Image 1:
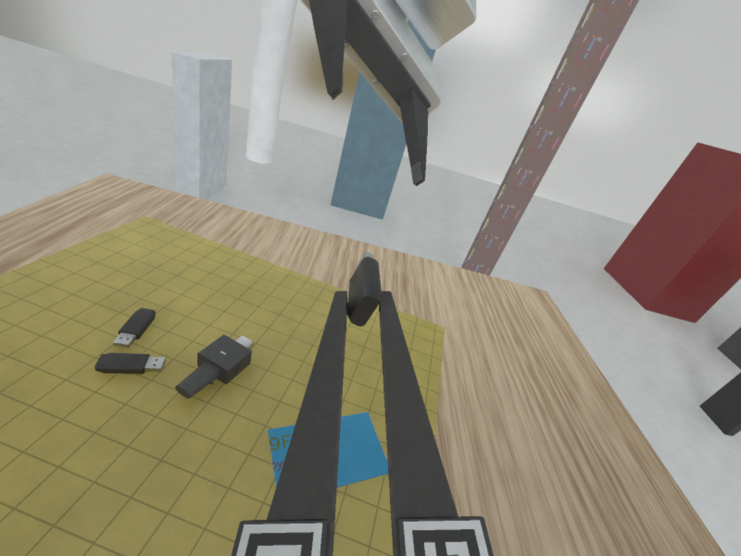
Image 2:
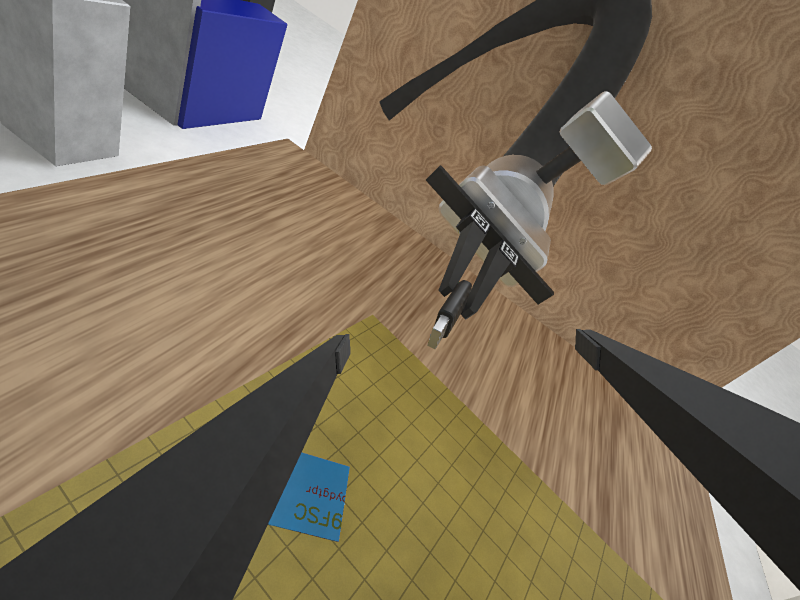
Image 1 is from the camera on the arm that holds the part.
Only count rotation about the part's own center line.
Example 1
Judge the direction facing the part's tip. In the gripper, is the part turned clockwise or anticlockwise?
Anticlockwise

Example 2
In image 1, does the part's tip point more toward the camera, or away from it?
Away
